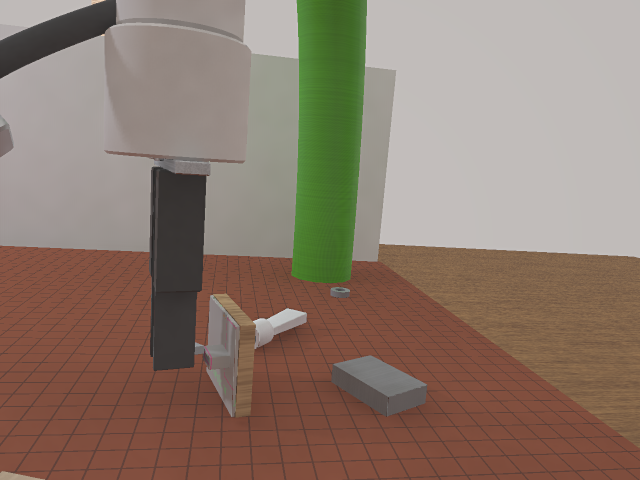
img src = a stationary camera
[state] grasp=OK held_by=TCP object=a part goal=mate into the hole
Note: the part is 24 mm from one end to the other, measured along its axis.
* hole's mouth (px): x=205, y=357

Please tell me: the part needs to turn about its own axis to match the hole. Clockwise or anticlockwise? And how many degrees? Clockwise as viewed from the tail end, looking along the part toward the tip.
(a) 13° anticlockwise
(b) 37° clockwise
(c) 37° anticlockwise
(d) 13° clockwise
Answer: d

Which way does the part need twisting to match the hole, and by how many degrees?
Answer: Clockwise, 13°

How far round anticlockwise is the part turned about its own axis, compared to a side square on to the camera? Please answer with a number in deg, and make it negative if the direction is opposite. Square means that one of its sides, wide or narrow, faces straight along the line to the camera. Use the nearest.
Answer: -10
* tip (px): x=200, y=347

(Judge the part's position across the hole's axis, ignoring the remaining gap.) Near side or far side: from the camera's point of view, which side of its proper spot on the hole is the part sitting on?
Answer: Far side

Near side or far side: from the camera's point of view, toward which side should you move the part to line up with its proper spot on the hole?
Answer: Near side
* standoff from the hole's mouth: 1.0 mm

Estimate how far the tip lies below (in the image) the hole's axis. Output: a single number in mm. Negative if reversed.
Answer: -6.1

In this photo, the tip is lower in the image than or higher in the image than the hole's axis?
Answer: higher
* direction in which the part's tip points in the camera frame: [0.84, -0.01, 0.53]
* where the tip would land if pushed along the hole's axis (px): x=201, y=347
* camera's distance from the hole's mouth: 30.5 cm
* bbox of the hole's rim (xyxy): [202, 348, 209, 367]
